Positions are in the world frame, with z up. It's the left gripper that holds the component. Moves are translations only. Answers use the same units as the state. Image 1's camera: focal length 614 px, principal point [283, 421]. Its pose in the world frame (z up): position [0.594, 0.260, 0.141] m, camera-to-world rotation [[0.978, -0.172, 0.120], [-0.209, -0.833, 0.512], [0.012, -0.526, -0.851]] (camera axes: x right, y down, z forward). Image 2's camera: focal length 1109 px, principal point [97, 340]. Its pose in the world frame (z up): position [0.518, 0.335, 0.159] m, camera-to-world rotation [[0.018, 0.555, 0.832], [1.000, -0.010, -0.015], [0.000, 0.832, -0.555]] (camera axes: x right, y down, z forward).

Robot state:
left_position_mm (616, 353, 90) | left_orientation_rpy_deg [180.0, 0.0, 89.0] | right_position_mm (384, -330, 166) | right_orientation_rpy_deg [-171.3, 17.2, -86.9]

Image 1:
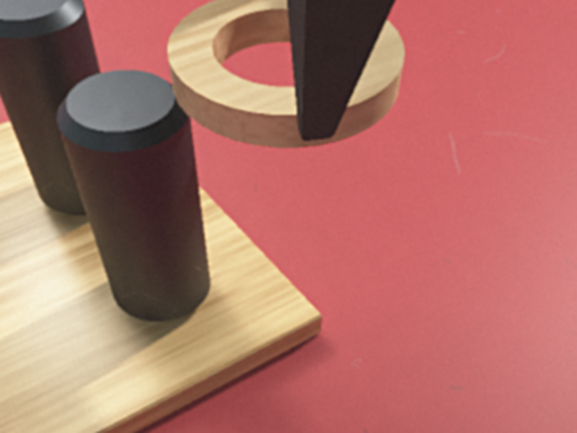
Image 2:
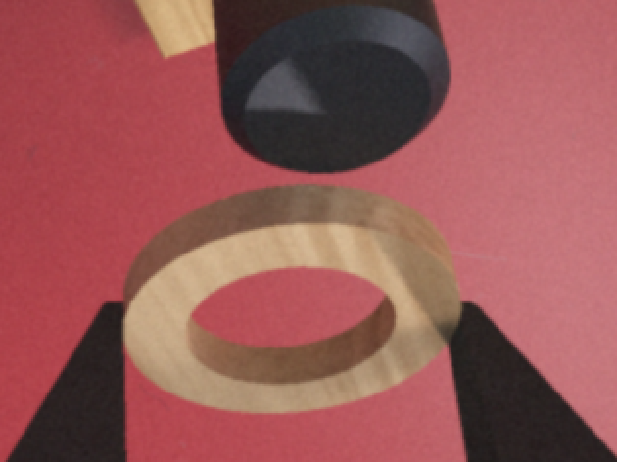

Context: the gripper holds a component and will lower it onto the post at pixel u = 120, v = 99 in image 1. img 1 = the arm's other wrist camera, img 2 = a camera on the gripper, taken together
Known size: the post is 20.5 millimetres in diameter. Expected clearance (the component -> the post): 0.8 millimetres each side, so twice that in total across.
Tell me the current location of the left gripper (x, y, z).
(616, 353, 90)

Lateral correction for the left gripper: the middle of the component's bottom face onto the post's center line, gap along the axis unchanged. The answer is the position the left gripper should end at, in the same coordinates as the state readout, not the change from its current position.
(590, 355, 90)
